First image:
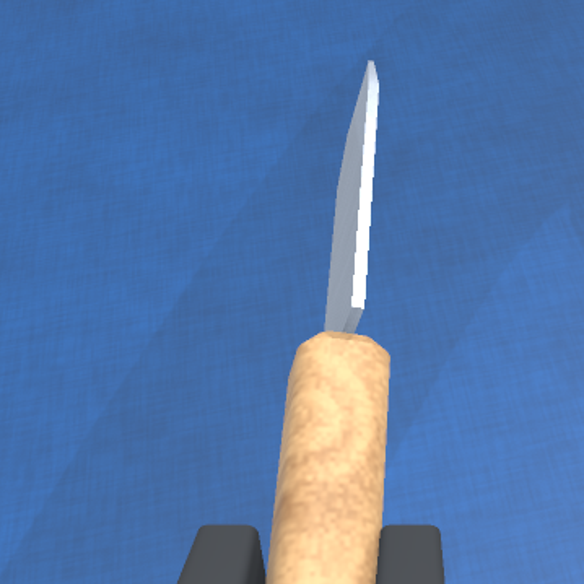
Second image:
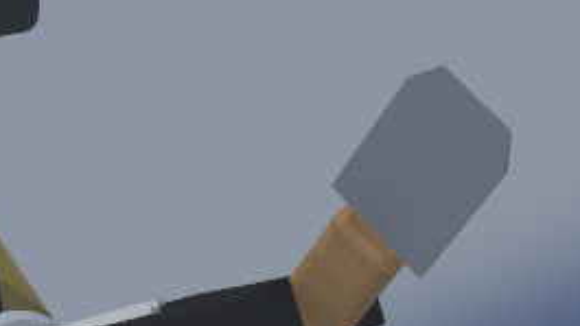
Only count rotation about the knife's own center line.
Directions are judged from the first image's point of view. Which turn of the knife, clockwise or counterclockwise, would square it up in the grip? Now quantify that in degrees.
16° counterclockwise
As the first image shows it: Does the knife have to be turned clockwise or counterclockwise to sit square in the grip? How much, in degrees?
16° counterclockwise
